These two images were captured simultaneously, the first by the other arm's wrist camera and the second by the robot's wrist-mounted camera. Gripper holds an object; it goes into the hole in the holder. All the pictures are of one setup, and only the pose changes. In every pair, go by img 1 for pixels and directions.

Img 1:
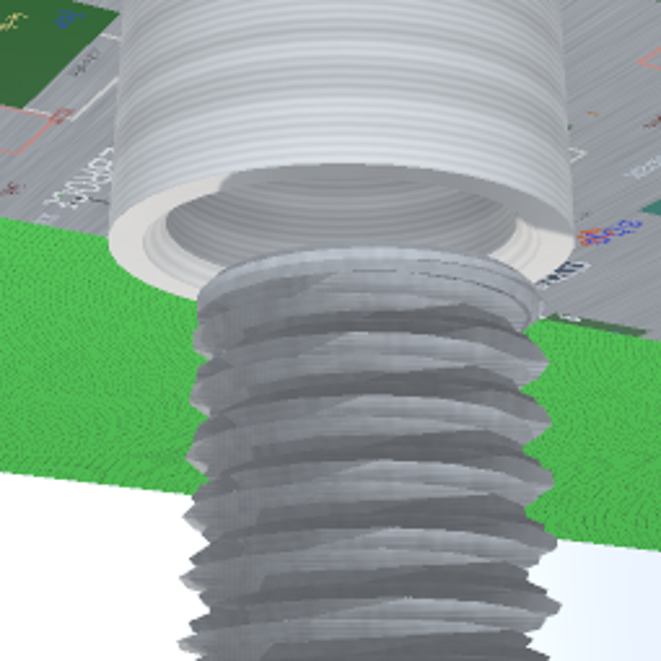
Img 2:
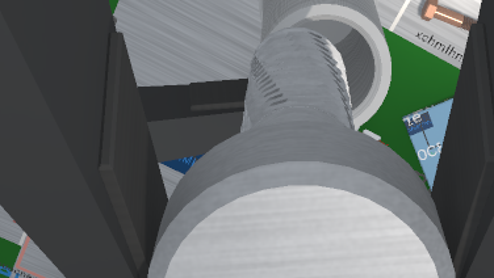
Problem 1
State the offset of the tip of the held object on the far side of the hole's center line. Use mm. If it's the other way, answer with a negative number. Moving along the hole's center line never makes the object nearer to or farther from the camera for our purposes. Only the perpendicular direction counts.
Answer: -5.8

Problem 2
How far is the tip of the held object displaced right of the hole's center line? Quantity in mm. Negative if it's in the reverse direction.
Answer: +1.5
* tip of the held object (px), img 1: (368, 294)
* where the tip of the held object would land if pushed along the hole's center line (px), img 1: (368, 215)

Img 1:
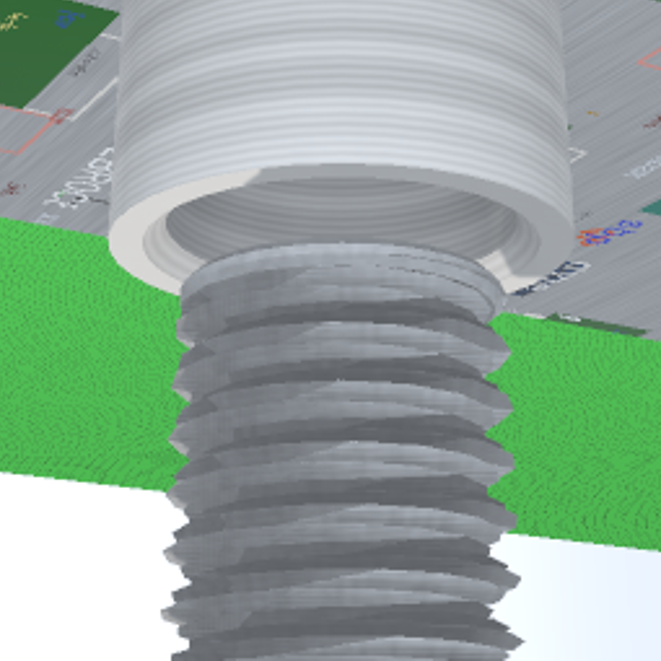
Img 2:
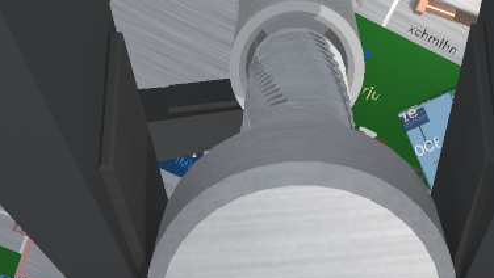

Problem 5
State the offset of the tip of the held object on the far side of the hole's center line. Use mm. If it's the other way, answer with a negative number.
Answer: 0.0

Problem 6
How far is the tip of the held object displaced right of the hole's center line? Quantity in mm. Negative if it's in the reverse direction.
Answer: 0.0
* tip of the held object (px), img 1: (341, 287)
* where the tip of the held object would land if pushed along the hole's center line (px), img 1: (342, 249)

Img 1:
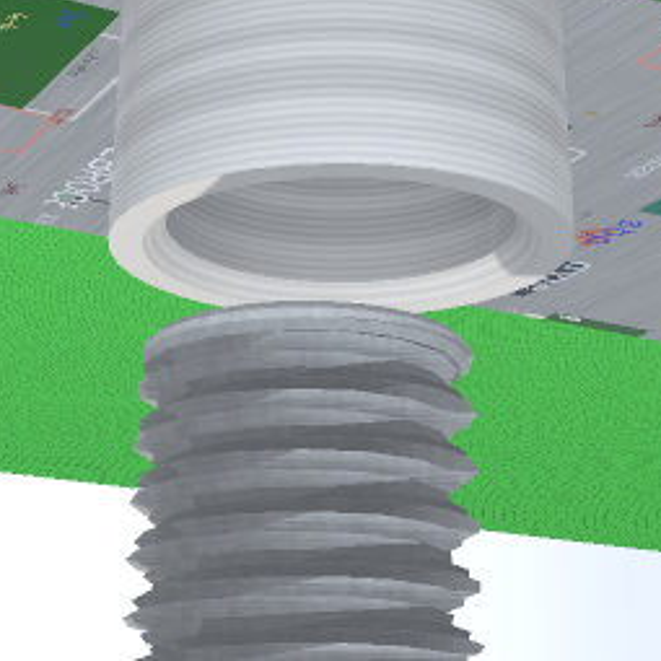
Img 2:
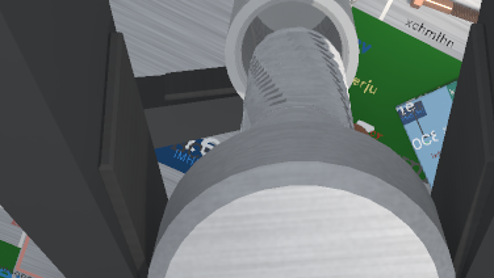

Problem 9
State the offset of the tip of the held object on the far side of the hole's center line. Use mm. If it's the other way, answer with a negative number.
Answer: +0.7

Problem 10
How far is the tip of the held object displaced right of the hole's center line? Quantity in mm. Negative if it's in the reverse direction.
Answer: -2.1
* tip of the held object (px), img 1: (306, 346)
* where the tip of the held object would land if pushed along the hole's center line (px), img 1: (307, 252)

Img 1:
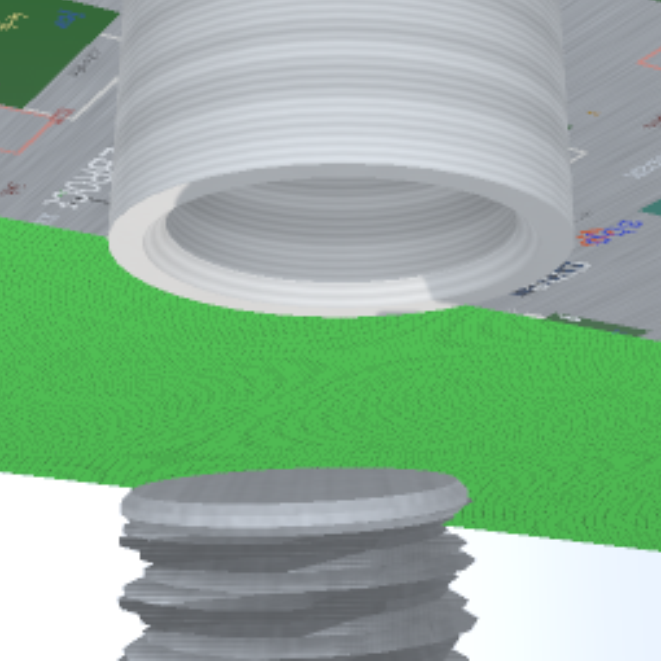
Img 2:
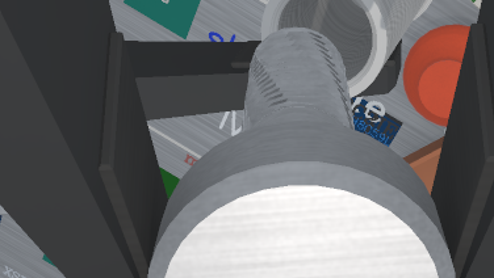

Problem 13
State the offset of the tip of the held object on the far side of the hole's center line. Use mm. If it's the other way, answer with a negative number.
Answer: -1.6

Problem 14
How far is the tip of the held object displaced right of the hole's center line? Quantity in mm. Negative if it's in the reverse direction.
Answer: -2.6
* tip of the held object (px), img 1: (295, 484)
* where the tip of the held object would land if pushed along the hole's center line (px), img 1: (298, 240)

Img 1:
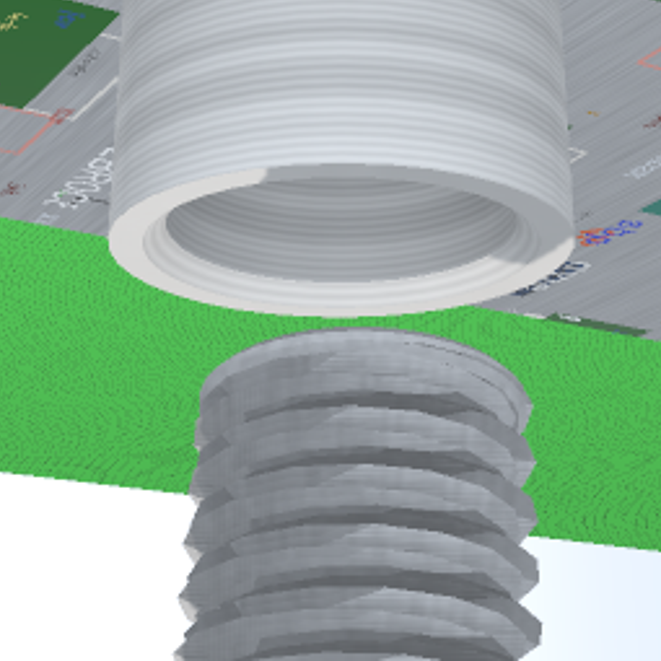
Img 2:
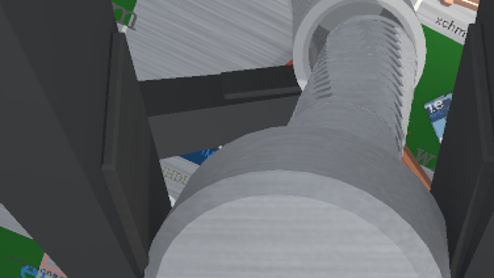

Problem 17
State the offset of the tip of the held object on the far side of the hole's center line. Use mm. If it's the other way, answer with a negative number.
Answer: +1.6

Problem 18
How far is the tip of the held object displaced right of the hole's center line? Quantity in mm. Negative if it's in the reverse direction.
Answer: +1.3
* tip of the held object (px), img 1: (363, 396)
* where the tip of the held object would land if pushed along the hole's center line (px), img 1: (363, 257)
